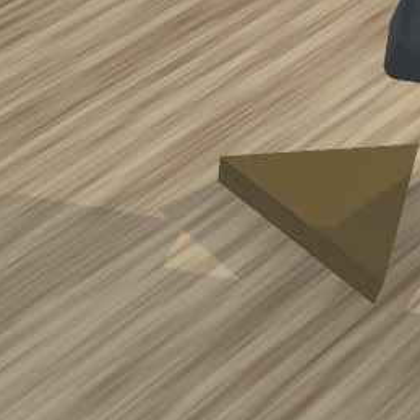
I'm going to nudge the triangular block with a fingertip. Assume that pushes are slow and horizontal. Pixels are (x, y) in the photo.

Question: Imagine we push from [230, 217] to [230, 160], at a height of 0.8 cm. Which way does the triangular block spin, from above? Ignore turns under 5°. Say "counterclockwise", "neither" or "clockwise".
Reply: clockwise
